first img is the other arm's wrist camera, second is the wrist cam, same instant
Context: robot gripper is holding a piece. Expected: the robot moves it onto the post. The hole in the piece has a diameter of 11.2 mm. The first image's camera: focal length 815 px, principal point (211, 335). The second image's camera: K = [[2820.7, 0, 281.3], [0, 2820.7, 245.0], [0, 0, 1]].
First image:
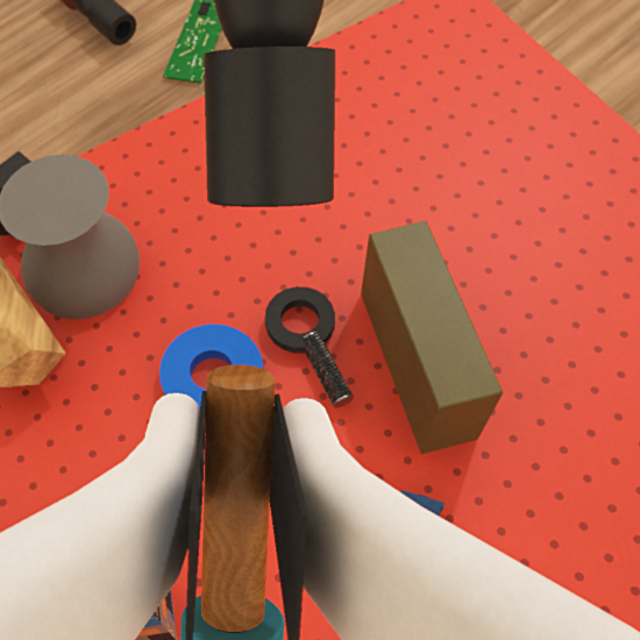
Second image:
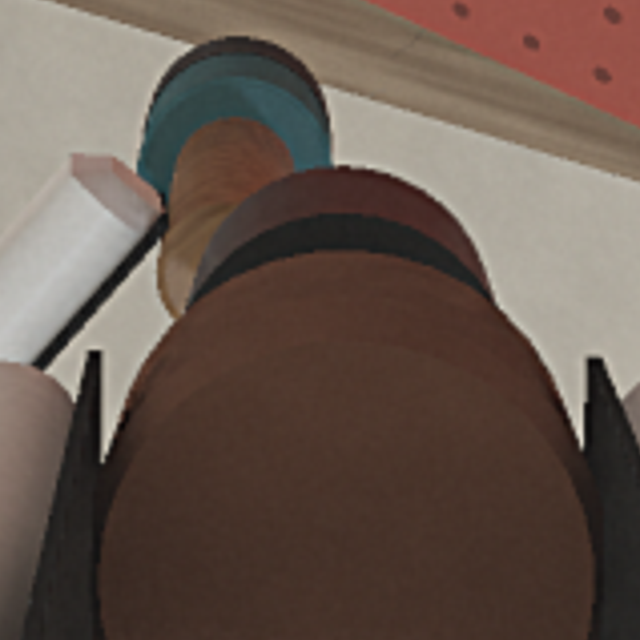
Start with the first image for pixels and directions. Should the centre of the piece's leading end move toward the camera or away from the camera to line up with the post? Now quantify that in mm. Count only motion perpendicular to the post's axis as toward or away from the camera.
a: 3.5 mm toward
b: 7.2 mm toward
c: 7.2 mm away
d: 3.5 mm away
b
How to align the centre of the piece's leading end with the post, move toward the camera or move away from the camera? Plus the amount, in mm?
toward, 7.2 mm
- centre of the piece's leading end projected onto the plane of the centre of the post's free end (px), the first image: (263, 360)
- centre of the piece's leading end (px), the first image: (270, 201)
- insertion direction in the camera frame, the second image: [0.00, -0.20, 0.98]
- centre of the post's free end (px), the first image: (241, 373)
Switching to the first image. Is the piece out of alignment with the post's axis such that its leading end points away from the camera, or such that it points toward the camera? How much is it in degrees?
toward, 1°
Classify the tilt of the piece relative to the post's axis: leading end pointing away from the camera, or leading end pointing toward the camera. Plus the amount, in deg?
toward, 1°
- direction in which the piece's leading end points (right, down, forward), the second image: [0.02, -0.15, 0.99]
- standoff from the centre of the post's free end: 25.1 mm
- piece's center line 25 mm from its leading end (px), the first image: (269, 23)
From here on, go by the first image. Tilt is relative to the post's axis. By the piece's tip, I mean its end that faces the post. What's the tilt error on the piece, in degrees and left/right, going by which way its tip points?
3° right
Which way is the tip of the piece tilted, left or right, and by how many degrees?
Right, 3 degrees
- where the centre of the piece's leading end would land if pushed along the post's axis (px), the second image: (331, 237)
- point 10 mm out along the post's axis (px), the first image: (243, 309)
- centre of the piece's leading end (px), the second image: (340, 315)
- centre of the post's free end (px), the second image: (228, 276)
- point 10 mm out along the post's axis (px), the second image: (226, 307)
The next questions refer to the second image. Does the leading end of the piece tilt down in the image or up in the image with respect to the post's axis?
down
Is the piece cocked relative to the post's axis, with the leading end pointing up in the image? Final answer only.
no
